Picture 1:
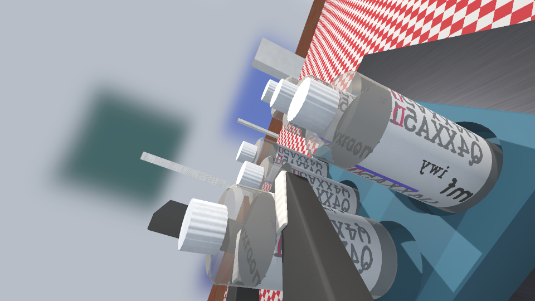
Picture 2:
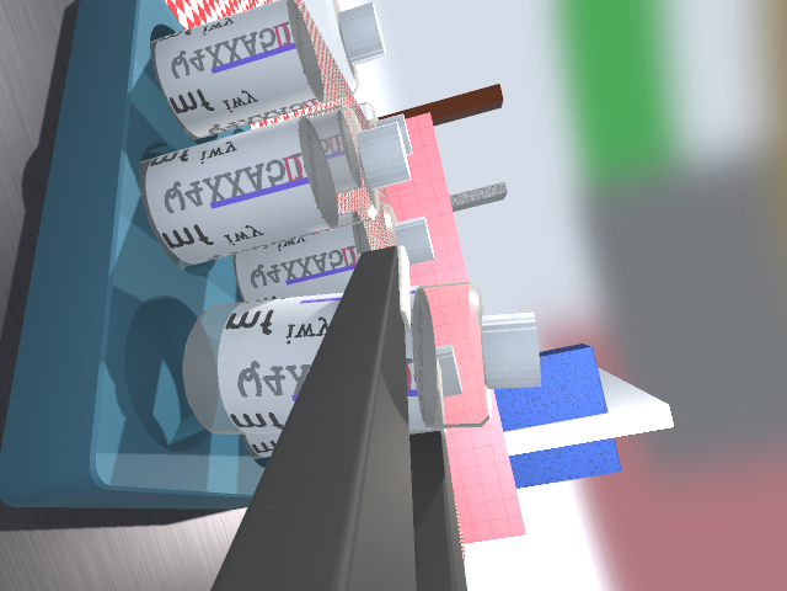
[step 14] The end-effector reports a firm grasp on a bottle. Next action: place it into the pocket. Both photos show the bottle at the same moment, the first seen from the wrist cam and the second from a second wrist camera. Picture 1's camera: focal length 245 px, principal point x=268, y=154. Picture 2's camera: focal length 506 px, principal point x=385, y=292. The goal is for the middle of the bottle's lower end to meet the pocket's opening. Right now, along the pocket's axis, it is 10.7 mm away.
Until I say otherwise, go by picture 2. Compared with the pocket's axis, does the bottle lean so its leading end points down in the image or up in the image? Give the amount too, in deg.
up, 8 degrees
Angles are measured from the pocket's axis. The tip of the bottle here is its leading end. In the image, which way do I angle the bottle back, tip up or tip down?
Tip down
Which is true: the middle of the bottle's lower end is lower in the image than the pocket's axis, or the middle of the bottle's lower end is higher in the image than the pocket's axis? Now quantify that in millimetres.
lower, 1.5 mm
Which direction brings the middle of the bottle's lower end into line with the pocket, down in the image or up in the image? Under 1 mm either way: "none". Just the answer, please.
up
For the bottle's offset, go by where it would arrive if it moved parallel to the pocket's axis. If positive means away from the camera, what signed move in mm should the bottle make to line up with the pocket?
-1.5 mm
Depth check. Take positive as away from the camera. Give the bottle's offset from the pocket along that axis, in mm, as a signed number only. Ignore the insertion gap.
+1.5
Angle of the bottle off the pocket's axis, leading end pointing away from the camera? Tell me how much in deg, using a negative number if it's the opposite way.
5
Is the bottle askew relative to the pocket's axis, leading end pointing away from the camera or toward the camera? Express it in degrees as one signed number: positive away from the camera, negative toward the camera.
5
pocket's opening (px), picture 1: x=382, y=264
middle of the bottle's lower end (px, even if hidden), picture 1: x=367, y=256
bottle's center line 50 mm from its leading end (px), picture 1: x=273, y=239
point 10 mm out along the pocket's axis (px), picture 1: x=365, y=259
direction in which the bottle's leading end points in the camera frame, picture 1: [0.89, 0.29, 0.36]
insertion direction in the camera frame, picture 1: [0.91, 0.36, 0.23]
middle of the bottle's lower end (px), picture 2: x=217, y=368
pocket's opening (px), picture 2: x=178, y=371
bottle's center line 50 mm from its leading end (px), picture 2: x=395, y=357
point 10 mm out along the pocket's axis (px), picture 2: x=211, y=364
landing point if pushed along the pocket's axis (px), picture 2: x=182, y=376
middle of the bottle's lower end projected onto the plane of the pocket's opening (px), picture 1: x=385, y=262
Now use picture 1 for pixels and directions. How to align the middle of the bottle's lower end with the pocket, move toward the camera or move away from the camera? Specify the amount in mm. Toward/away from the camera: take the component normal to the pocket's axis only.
away, 1.7 mm
